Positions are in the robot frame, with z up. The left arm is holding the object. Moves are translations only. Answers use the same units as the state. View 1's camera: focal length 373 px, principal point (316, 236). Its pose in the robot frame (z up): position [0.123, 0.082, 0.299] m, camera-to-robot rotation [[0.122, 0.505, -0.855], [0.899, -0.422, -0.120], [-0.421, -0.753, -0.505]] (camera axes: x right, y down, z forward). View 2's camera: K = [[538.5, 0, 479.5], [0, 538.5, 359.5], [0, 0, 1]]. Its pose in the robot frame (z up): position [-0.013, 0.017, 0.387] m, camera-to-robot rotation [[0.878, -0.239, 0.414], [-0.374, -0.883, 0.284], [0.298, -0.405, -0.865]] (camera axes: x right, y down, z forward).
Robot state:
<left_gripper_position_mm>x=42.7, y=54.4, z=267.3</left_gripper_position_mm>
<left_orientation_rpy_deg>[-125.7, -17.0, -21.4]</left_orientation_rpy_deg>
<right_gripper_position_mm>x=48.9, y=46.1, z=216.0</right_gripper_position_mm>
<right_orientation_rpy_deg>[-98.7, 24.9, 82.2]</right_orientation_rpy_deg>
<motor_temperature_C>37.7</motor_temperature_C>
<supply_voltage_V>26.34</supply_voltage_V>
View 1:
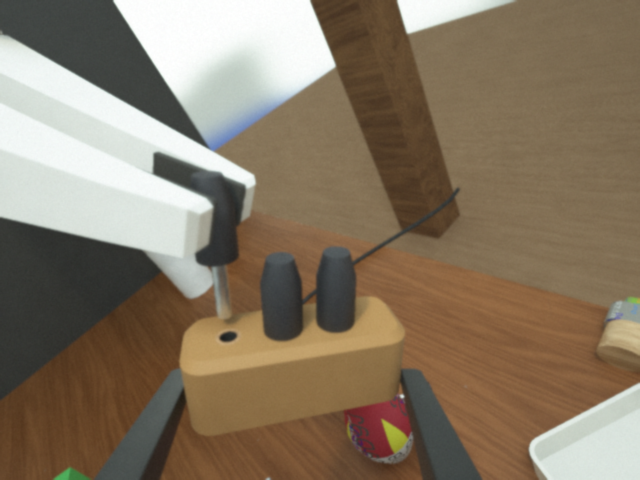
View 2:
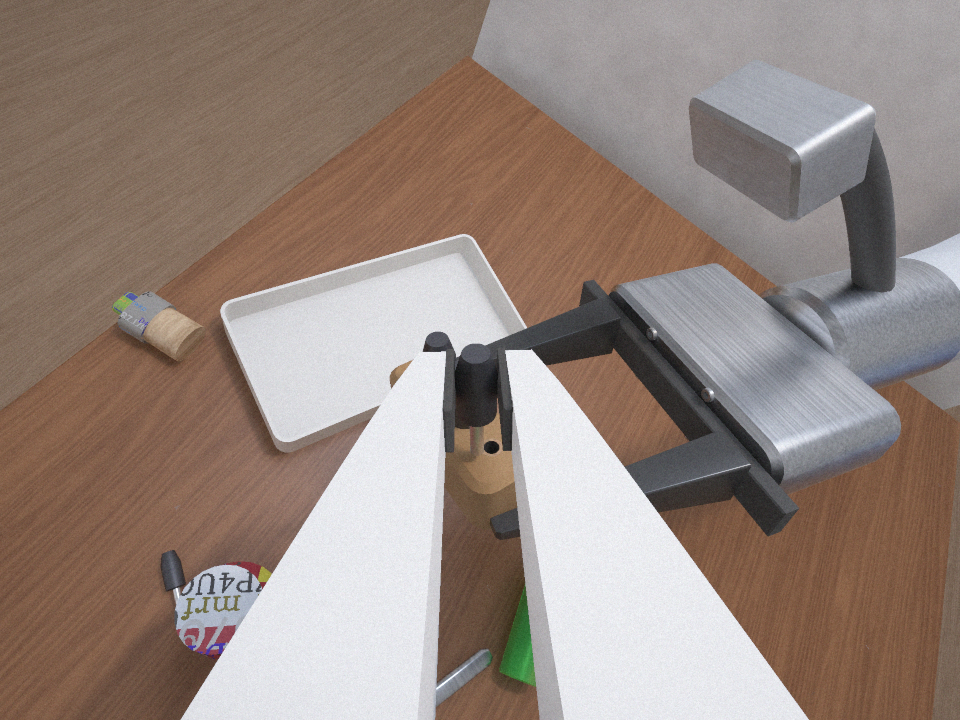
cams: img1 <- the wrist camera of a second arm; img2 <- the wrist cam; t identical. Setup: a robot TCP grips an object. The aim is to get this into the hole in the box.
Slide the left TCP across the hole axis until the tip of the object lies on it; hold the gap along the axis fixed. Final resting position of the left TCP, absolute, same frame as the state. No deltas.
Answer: x=48.0, y=55.6, z=267.4
